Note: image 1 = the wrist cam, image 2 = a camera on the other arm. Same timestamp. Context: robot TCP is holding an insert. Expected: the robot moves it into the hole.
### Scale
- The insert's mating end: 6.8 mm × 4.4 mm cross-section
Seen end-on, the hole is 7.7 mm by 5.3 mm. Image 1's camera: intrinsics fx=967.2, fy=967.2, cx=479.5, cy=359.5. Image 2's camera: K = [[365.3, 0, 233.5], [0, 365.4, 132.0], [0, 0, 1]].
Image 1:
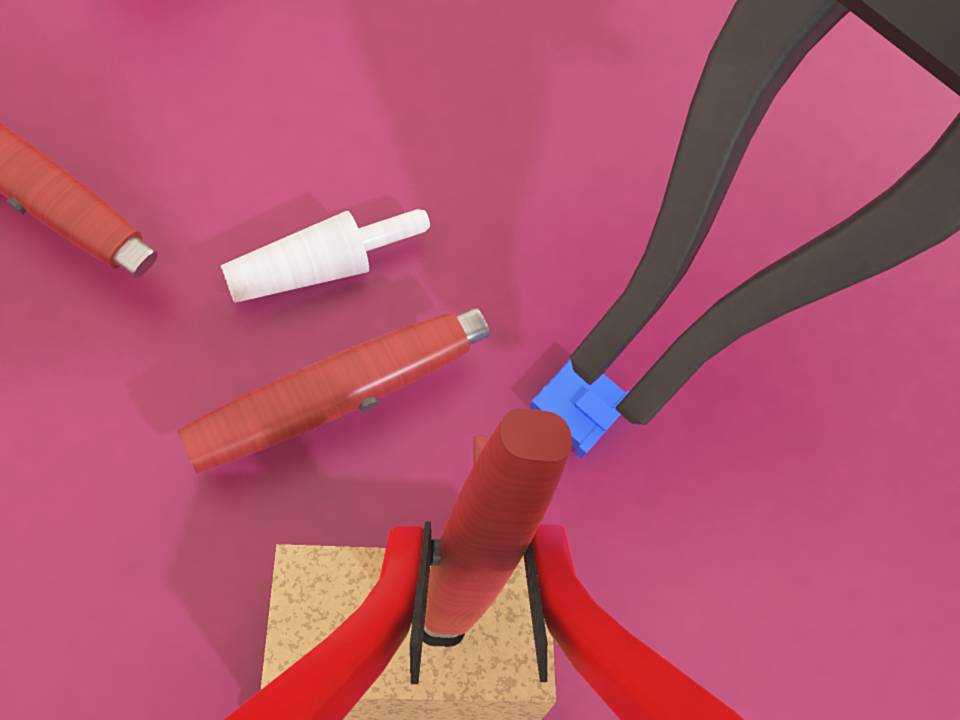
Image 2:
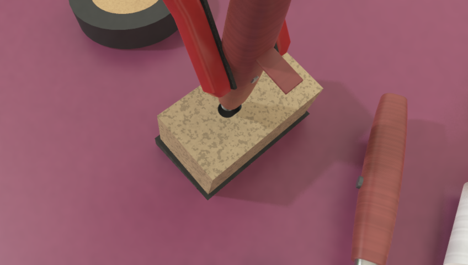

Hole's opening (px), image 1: [441, 629]
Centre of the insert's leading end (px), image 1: [442, 625]
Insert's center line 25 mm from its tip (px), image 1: [472, 563]
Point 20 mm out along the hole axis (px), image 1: [452, 591]
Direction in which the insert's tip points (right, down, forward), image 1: [-0.21, 0.57, 0.79]
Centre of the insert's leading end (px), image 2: [231, 102]
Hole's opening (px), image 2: [229, 107]
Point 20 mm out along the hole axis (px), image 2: [239, 74]
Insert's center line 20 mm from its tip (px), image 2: [239, 74]
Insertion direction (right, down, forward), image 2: [-0.13, 0.36, 0.92]
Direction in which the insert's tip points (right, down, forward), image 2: [-0.11, 0.26, 0.96]
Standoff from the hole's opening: 3.2 mm
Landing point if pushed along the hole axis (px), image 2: [229, 106]
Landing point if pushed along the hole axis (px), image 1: [440, 630]
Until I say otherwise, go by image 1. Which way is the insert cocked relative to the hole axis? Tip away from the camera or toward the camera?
Toward
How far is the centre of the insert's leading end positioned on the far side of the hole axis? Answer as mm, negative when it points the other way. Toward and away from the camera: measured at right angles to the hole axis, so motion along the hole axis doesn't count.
-0.2
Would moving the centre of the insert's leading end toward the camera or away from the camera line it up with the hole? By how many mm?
Away, 0.2 mm
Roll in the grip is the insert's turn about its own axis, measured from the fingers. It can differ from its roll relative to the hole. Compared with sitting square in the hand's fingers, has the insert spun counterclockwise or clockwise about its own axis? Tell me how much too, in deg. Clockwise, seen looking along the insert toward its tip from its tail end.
0 deg
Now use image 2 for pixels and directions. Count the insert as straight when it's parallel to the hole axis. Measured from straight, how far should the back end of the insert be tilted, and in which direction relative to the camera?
7°, away from the camera
